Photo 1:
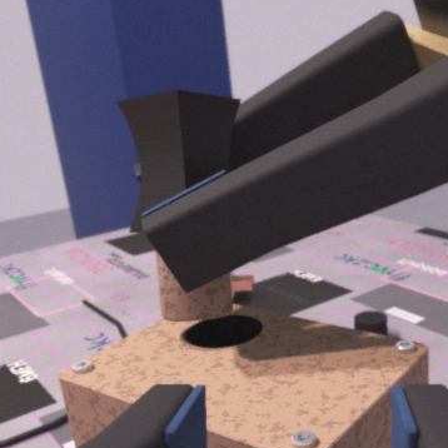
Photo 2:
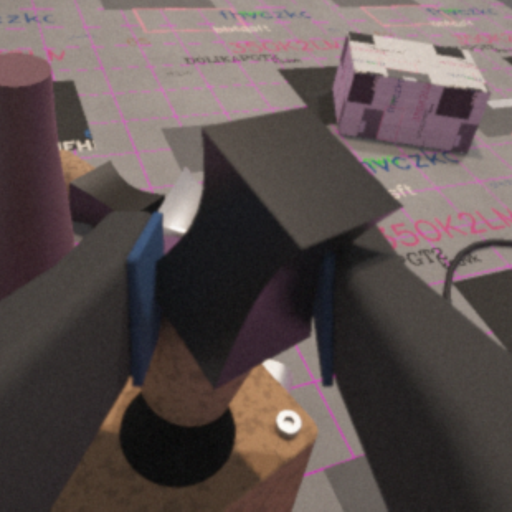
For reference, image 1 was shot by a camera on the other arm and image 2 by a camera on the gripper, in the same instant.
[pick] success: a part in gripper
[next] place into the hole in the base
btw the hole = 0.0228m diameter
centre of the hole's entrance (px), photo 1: (224, 330)
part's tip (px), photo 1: (197, 315)
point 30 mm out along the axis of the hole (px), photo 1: (211, 231)
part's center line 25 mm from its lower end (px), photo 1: (190, 227)
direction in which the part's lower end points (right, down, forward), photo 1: [0.05, 0.99, 0.14]
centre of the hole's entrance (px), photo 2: (178, 429)
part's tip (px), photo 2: (185, 378)
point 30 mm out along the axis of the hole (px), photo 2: (194, 325)
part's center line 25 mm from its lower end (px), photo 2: (227, 304)
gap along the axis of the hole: 6.2 mm
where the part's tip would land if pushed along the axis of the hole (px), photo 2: (182, 398)
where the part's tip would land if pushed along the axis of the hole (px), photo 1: (200, 334)
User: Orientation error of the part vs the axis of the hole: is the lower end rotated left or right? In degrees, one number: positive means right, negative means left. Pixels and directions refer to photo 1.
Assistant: -3.3
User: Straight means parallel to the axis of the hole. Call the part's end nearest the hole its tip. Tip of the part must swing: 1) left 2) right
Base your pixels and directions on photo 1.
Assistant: 2
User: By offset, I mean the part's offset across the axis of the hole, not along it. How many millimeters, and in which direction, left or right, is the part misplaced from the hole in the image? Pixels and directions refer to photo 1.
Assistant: 6.8 mm, left
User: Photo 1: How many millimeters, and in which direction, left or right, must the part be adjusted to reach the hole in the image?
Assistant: 6.8 mm, right
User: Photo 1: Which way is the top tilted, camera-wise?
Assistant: Away from the camera.
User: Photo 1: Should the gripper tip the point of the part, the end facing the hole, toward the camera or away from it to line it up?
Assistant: Away from it
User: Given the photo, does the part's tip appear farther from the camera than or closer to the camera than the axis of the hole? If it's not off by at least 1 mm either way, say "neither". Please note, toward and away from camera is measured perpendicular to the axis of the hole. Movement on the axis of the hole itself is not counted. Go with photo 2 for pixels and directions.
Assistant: farther
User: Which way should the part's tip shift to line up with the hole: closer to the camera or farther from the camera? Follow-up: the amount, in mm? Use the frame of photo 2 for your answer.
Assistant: 6.8 mm closer
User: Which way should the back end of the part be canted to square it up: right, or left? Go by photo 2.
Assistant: It should be canted left.
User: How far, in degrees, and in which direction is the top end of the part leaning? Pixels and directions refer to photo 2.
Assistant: 12.6° to the right
